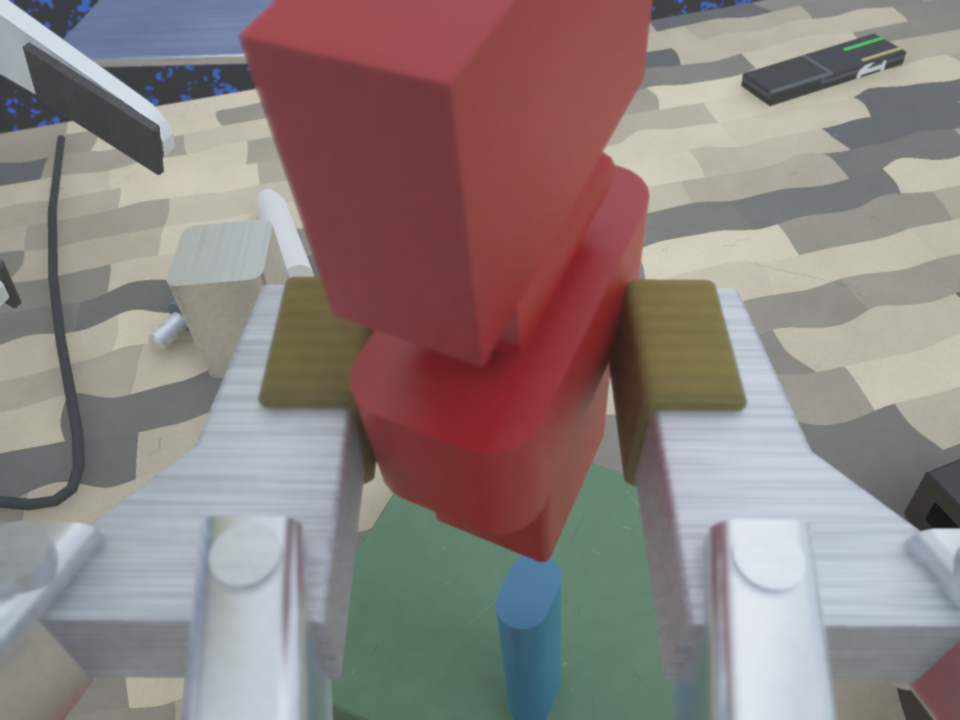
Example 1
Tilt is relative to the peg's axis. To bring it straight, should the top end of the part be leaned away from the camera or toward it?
Lean it 7.3 degrees away from the camera.
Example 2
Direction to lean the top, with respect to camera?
Away from the camera.
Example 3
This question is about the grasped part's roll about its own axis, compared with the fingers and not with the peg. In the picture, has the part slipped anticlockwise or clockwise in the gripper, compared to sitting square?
clockwise
